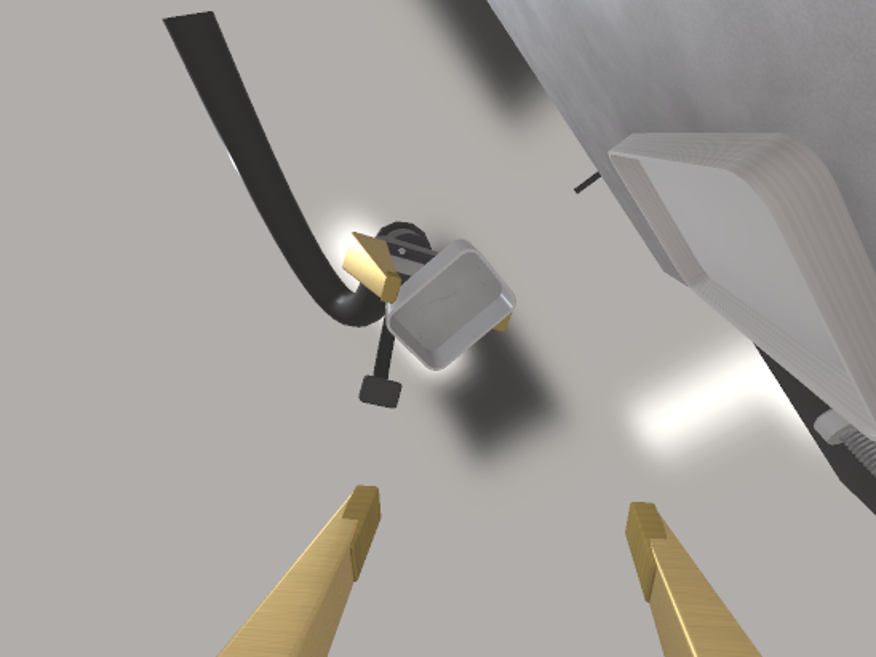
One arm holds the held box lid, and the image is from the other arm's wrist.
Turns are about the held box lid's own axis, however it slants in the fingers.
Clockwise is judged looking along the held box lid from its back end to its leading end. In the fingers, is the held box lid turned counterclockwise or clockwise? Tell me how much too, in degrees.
counterclockwise, 32 degrees
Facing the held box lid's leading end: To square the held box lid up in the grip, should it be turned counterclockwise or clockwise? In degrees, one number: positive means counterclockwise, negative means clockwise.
32
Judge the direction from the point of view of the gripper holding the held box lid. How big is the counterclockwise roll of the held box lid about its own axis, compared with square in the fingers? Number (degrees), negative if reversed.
32
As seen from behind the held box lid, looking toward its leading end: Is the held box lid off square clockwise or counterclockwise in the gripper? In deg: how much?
counterclockwise, 32 degrees
